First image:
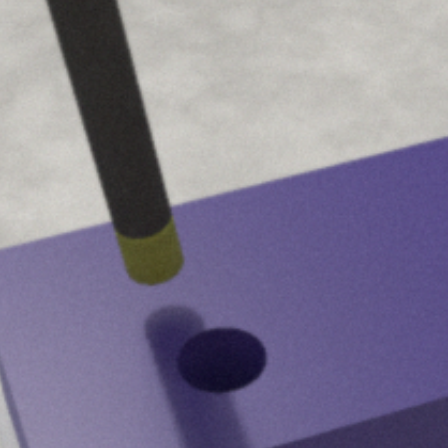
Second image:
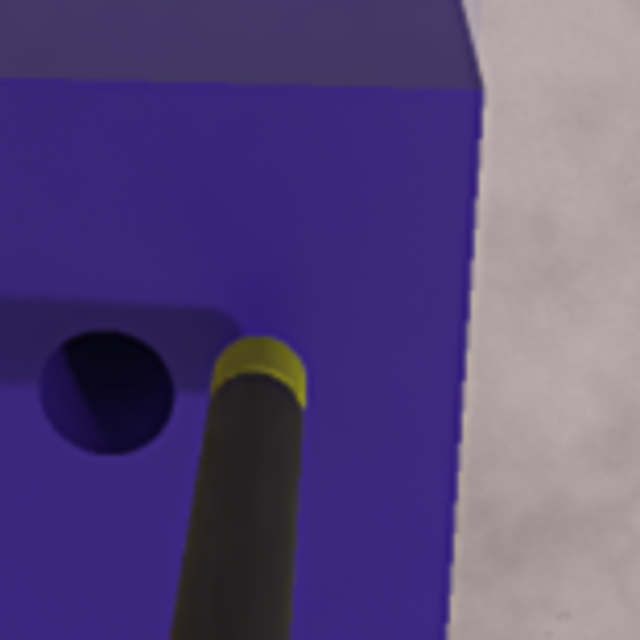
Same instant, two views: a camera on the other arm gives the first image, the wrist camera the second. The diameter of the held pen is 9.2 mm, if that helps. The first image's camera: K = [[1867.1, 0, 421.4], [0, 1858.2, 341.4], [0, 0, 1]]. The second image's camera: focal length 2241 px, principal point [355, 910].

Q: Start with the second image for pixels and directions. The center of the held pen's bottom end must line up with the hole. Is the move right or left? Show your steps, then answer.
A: Leading end at [259, 378], hole at [107, 393]
Gap along the axis ≈ 7.6 mm
Pushed straight in, it lands at [259, 347]
Its miss has a component of 148.8 px right
Scale that way ≈ 9.83 px/mm
Offset = 148.8 / 9.83 = 15.1 mm
Final answer: Left
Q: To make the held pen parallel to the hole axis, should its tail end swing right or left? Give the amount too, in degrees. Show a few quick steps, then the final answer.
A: Leading end at [259, 378]
50 mm back along its center line: [236, 580]
If it were straight, that would be at [257, 630]
The difference has a component of 25.1 px left
At about 12.43 px/mm, that's 25.1 / 12.43 = 2.0 mm
Its tail end leans asin(2.0 / 50) = 2° that way, so its leading end points right
Final answer: Right, 2°
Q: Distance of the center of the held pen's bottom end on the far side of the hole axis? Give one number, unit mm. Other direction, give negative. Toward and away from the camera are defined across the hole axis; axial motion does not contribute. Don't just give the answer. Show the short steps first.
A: The second image: leading end at [259, 378], hole at [107, 393]
The first image: leading end at [156, 267], hole at [222, 359]
Let g be the gap along the axis, d the offset away from the second image's camera, and s the offset to the right in the second image
s ≈ 15.1 mm
In the second image it looks -4.0 mm out along the axis: 0.41 g + 0.91 d - 0.07 s = -4.0
In the first image it looks 15.5 mm out along the axis: 0.68 g + 0.09 d + 0.73 s = 15.5
Solving: g = 7.5 mm, d = -6.6 mm
Final answer: -6.6
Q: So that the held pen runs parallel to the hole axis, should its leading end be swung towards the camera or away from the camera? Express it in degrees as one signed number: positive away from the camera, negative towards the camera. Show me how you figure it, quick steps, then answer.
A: If it were straight, the held pen would be seen about 24° from end-on
It's seen about 19° from end-on
Its tail end leans 24 - 19 = 5° towards the camera, so its leading end points away from the camera
Final answer: -5
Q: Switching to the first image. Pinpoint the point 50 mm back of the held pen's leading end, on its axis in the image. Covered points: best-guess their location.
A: [88, 22]
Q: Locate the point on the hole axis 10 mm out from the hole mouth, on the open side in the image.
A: [216, 314]
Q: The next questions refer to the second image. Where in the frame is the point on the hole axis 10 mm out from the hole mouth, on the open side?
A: [101, 435]
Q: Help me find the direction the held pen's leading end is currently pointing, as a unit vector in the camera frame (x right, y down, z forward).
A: [0.00, -0.53, 0.85]
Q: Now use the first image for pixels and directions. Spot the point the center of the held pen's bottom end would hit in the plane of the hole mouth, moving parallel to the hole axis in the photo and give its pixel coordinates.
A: [161, 301]
